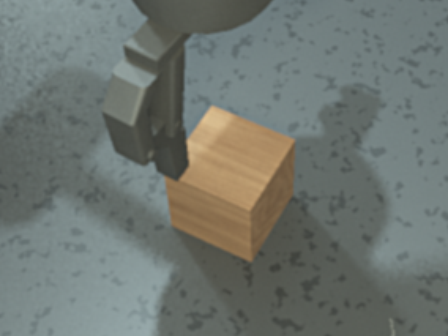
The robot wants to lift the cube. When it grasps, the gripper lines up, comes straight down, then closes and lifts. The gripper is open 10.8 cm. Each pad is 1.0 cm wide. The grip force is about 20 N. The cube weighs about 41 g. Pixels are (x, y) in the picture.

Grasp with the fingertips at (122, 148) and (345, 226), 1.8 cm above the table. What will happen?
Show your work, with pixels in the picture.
Way in: clear.
The fingers overlap it by 2.3 cm from their tips.
Width at the pads: 4.1 cm
Once gripped, the pads press on it about 5° from head-on.
Weight: about 41 g
Center of mass: (231, 183), 0.0 cm horizontally from the middle of where it's gripped
The pads can hold that.
Answer: It's held firmly, and lifts cleanly.
